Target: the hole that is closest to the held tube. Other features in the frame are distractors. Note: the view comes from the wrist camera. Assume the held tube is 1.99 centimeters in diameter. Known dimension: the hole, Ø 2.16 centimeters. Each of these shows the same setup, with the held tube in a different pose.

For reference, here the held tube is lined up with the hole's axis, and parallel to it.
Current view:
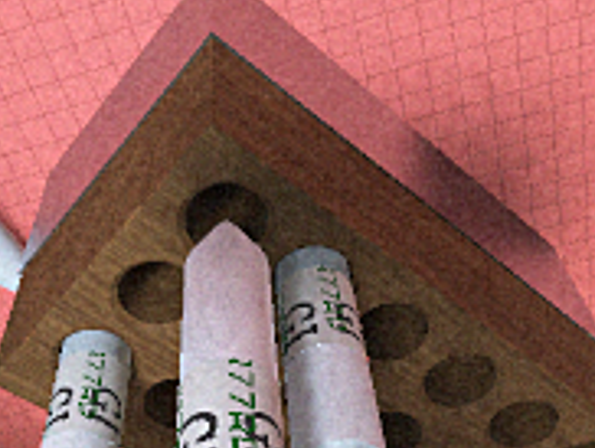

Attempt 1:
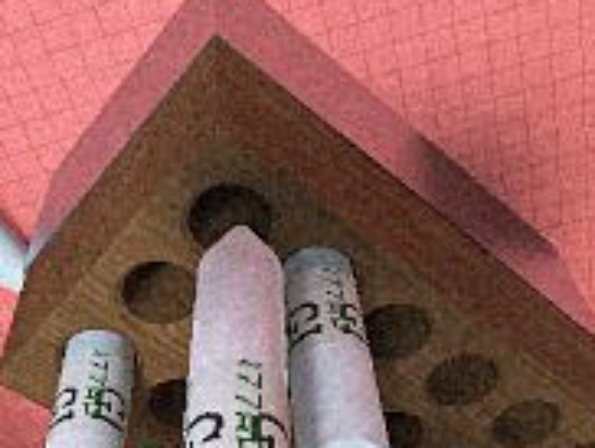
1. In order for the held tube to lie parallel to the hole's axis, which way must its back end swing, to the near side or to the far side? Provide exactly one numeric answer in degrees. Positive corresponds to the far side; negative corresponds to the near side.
1
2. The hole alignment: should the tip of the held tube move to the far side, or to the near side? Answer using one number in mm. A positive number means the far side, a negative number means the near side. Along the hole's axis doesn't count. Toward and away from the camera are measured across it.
-0.6
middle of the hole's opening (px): [230, 225]

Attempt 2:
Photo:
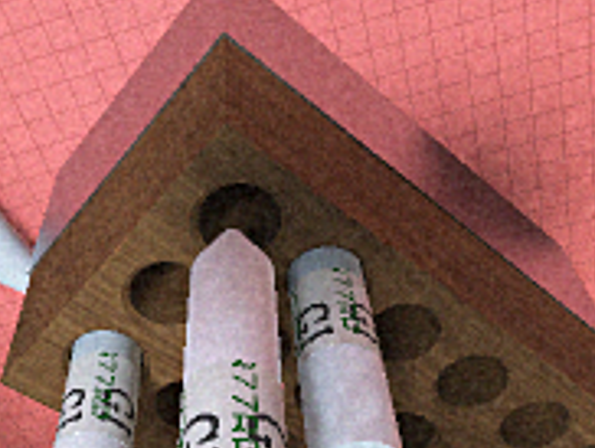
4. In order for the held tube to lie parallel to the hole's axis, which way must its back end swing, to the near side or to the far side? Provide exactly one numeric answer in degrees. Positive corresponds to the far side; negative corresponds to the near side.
1
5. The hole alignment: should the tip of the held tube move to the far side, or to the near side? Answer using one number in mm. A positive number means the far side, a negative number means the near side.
-2.6
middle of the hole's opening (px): [239, 225]

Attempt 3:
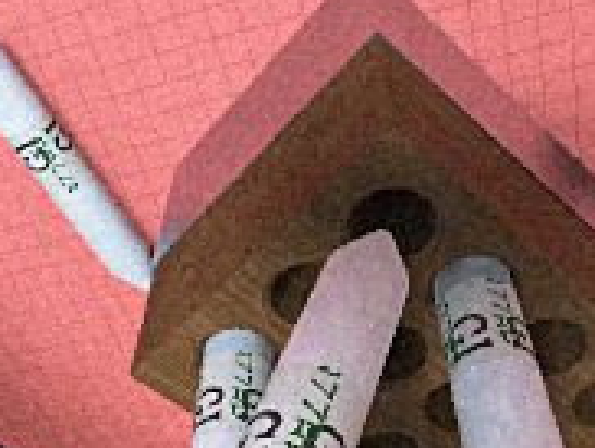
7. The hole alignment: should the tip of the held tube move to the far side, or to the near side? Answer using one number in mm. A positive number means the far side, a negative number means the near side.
-0.3
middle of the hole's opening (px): [392, 229]
